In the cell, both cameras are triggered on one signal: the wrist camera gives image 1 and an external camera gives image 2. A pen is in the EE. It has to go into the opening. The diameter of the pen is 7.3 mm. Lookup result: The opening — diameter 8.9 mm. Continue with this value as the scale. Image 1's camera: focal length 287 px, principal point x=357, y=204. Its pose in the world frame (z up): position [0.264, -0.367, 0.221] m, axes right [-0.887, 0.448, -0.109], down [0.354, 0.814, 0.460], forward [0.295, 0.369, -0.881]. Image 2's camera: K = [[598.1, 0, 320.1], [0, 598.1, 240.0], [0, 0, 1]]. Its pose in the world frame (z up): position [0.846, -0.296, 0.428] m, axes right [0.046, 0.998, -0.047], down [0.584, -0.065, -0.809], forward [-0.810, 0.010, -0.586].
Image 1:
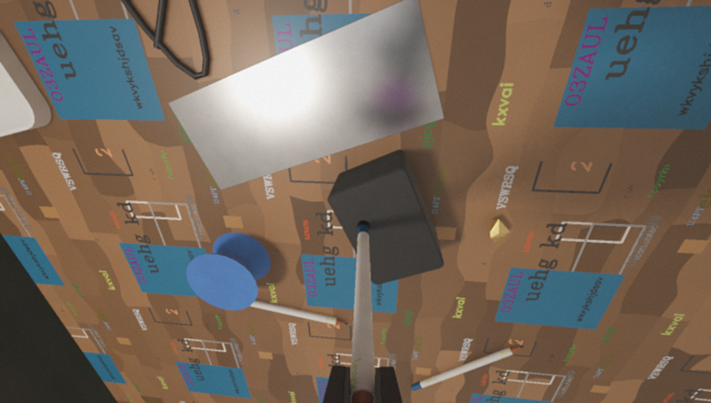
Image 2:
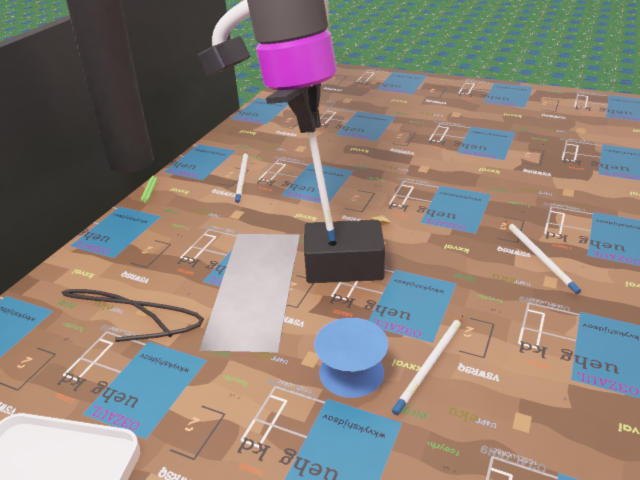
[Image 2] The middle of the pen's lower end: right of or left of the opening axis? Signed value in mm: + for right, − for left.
0
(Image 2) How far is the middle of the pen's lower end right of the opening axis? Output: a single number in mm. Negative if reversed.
0
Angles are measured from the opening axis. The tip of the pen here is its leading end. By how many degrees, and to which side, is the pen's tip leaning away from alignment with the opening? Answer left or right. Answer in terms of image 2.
8 degrees, right
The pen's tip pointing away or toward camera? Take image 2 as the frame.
toward
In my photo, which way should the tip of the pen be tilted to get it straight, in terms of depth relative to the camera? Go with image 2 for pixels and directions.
Away from the camera
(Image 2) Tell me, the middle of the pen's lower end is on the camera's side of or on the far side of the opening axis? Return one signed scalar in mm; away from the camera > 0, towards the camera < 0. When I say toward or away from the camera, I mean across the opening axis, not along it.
0
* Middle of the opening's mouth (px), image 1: x=363, y=226
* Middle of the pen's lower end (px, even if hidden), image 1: x=363, y=228
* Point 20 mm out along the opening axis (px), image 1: x=361, y=242
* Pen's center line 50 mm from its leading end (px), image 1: x=363, y=263
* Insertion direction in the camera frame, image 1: [0.11, -0.46, 0.88]
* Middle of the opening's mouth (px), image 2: x=332, y=243
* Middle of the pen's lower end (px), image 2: x=332, y=240
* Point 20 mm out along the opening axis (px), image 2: x=331, y=227
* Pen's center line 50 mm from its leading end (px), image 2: x=324, y=198
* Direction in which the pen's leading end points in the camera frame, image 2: [0.18, 0.88, 0.44]
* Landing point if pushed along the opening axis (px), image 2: x=332, y=243
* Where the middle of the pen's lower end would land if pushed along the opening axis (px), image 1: x=363, y=226
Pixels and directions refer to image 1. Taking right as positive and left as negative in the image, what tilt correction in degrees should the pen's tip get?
4°
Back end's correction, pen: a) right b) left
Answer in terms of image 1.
b
